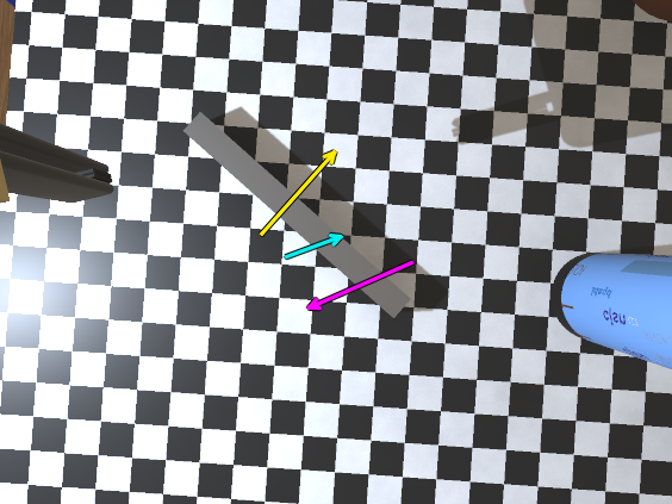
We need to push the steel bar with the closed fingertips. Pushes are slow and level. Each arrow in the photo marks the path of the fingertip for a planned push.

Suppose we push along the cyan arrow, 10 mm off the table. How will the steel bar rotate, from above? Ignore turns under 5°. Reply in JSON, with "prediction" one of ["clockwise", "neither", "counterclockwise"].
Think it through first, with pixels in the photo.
The push goes from (286, 256) to (340, 236).
In the photo, it goes mostly right.
The center of mass is at (296, 215).
The push's line passes below the center of mass.
Pushing right, below the center of mass, turns it counterclockwise.
Answer: {"prediction": "counterclockwise"}
